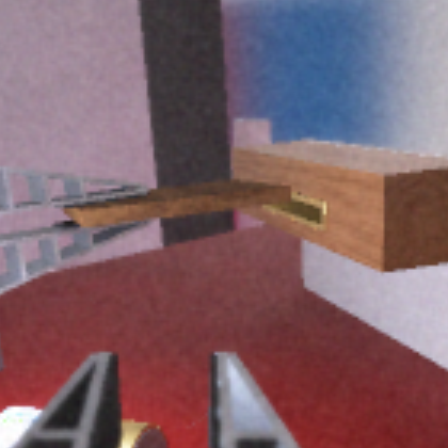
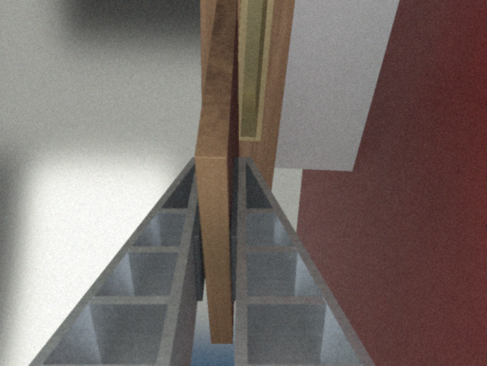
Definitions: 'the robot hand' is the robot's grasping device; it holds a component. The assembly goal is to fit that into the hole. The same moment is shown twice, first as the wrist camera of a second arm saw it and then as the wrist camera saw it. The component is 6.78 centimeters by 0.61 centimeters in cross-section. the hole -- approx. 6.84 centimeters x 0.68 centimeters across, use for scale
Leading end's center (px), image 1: (261, 189)
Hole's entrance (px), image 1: (290, 206)
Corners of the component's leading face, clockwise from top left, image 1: (235, 179), (291, 185), (292, 202), (236, 192)
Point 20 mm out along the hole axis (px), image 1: (247, 211)
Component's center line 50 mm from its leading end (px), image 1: (149, 202)
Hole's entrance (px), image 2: (253, 65)
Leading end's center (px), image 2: (230, 84)
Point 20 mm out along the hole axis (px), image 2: (253, 95)
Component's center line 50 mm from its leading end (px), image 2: (223, 177)
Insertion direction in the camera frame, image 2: [0.01, -0.69, 0.72]
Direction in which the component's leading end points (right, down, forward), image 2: [0.02, -0.67, 0.74]
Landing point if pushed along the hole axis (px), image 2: (231, 66)
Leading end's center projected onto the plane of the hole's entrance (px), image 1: (288, 186)
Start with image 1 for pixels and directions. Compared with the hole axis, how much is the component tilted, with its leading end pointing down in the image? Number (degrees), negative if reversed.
0
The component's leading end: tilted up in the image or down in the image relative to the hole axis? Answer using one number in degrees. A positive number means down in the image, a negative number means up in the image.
0
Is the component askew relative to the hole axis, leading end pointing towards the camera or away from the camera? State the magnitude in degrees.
Away, 1°
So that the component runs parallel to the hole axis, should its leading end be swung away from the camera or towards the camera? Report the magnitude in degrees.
Towards, 1°
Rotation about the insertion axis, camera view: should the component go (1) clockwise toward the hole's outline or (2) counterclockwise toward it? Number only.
1
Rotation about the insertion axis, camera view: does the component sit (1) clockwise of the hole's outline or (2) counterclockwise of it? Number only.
2
